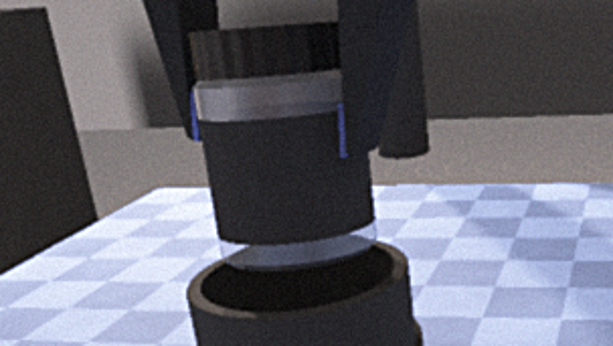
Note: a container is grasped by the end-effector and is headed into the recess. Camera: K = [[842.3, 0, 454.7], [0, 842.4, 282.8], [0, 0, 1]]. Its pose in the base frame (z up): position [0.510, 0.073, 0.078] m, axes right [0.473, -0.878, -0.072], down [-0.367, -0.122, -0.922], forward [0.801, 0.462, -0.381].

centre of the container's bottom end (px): (300, 250)
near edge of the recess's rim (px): (304, 309)
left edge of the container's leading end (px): (228, 259)
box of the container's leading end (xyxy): [228, 232, 371, 270]
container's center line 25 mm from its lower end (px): (289, 164)
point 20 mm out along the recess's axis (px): (288, 204)
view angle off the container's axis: 76°
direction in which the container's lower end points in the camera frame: [0.07, 0.95, 0.30]
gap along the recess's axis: 4.1 mm
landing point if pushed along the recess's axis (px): (302, 263)
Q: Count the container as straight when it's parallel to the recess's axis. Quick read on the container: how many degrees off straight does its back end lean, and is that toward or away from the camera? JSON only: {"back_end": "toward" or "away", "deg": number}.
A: {"back_end": "away", "deg": 5}
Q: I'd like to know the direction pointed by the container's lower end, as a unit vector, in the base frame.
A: [-0.08, -0.05, -1.00]
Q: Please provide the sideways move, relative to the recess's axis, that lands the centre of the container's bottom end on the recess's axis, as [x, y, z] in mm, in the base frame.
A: [-5.9, -3.2, 0.0]
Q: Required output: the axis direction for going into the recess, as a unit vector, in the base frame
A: [0.00, 0.00, -1.00]
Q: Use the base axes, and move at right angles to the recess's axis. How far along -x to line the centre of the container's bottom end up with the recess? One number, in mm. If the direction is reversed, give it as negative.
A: 5.9
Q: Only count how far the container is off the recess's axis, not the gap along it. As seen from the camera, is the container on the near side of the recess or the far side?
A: far
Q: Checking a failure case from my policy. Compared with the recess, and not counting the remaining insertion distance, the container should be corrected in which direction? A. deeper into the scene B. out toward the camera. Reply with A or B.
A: B
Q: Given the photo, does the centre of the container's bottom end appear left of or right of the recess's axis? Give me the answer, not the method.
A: right
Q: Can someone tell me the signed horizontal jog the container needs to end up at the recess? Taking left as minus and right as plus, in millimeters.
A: -1.5 mm
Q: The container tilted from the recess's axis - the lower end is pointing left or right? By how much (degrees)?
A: 1° left
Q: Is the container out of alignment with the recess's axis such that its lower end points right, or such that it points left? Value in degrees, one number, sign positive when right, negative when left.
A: -1
